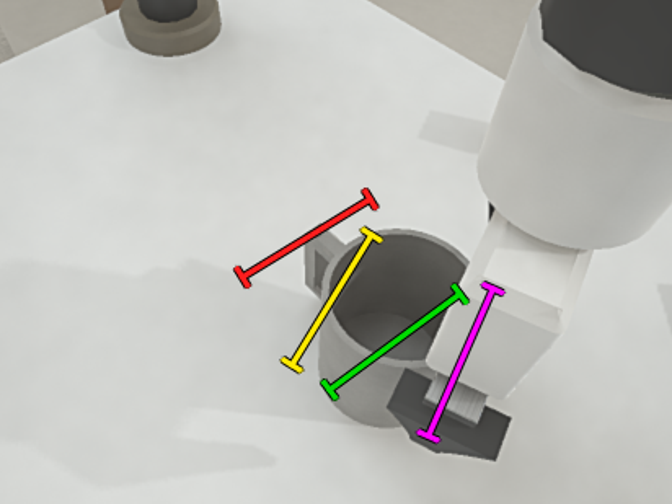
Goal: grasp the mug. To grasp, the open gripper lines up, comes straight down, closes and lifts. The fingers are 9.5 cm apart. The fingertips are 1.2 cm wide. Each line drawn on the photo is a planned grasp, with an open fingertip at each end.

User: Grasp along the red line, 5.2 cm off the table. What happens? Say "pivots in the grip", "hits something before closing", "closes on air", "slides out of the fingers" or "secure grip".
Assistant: secure grip
